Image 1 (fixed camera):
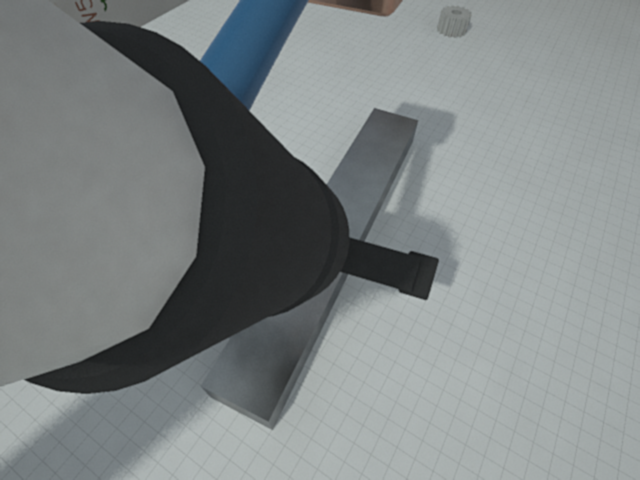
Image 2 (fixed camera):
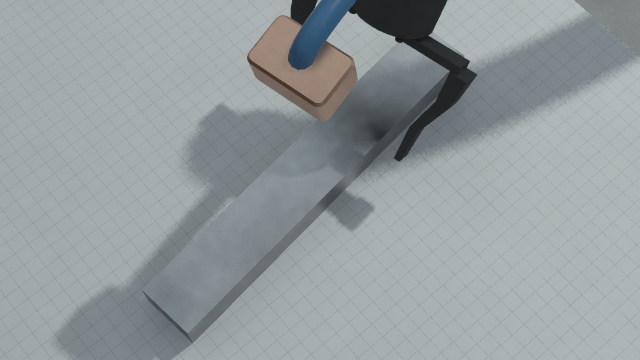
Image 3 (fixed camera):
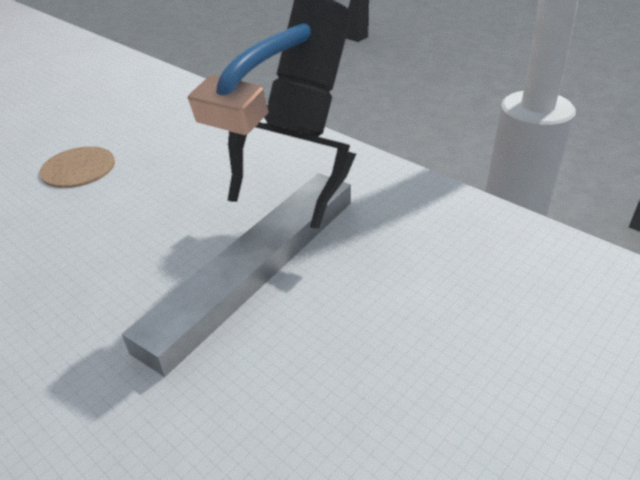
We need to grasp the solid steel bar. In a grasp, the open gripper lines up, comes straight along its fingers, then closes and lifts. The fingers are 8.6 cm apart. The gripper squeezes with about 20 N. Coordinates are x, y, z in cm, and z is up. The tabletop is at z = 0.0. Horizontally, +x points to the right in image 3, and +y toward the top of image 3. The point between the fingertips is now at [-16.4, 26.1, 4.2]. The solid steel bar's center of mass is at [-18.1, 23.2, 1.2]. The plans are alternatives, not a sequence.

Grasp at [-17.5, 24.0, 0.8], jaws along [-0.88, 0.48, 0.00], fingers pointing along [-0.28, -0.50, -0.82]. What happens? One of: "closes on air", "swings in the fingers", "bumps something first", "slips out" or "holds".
swings in the fingers

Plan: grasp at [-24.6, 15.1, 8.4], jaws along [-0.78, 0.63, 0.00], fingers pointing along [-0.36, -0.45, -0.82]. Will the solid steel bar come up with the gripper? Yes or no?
No

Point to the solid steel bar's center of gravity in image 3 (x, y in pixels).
[253, 258]

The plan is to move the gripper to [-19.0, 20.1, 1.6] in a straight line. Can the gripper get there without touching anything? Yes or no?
Yes

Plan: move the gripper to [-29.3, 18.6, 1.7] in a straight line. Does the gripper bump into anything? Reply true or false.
true
